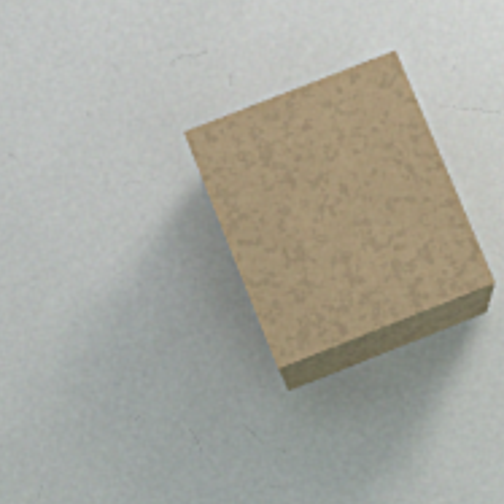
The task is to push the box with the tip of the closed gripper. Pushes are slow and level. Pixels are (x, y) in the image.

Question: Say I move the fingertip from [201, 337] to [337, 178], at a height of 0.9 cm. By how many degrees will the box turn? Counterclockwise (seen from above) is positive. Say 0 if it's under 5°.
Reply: -24
